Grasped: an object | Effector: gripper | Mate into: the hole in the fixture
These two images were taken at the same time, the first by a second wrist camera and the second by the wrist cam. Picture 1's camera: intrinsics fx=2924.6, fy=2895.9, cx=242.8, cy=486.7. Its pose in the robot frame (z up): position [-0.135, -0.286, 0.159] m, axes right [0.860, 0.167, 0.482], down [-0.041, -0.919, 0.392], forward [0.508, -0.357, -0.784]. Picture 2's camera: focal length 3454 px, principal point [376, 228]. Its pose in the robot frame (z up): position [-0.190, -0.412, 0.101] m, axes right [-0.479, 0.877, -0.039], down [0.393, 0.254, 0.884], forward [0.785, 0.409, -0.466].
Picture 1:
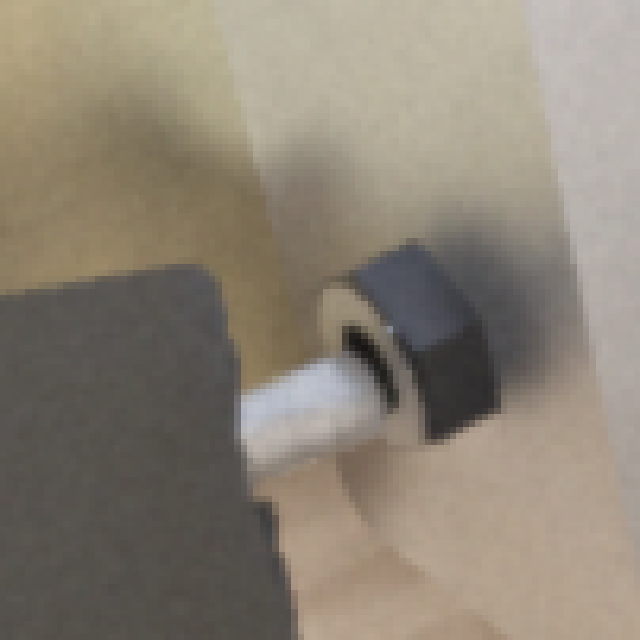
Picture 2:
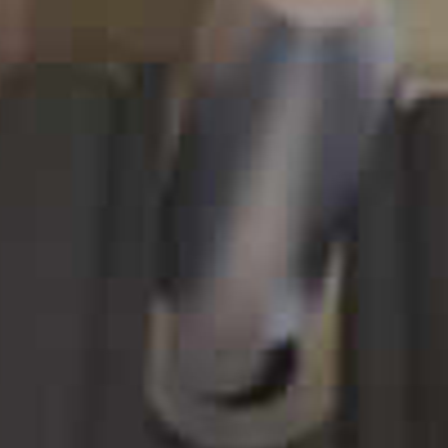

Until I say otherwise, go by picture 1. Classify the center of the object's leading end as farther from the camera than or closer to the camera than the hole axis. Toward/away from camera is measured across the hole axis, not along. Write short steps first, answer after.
Picture 1: leading end at [370, 389], hole at [370, 367]
Picture 2: leading end at [215, 354], hole at [242, 358]
Let g be the gap along the axis, d the offset away from picture 1's camera, and s the offset downward in picture 1
s ≈ 1.2 mm
In picture 1 it looks 0.6 mm out along the axis: 0.94 g + 0.35 d = 0.6
In picture 2 it looks 0.2 mm out along the axis: 0.43 g + 0.77 d - 0.47 s = 0.2
Solving: g = 0.3 mm, d = 0.8 mm
Final answer: Farther
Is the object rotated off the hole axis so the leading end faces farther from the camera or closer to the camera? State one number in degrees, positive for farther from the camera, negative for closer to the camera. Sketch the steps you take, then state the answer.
If it were straight, the object would be seen about 70° from end-on
It's seen about 65° from end-on
Its tail end leans 70 - 65 = 5° closer to the camera, so its leading end points farther from the camera
Final answer: 5
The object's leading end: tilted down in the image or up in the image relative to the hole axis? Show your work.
Leading end at [370, 389]
10 mm back along its center line: [229, 448]
If it were straight, that would be at [231, 461]
The difference has a component of 13.1 px up in the image
At about 16.69 px/mm, that's 13.1 / 16.69 = 0.8 mm
Its tail end leans asin(0.8 / 10) = 5° that way, so its leading end points down in the image
Final answer: Down
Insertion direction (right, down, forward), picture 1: [0.85, -0.44, 0.30]
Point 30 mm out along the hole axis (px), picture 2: [248, 77]
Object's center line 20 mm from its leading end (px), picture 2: [260, 188]
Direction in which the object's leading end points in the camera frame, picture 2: [-0.15, 0.44, 0.89]
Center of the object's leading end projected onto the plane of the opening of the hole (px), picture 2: [215, 357]
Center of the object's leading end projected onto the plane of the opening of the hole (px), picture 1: [375, 387]
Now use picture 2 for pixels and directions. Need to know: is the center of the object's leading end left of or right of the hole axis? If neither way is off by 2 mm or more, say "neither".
neither
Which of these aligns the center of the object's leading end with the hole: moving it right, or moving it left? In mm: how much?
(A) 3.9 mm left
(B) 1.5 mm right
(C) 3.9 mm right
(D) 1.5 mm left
B
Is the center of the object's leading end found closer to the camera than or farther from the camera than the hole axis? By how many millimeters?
0.0 mm
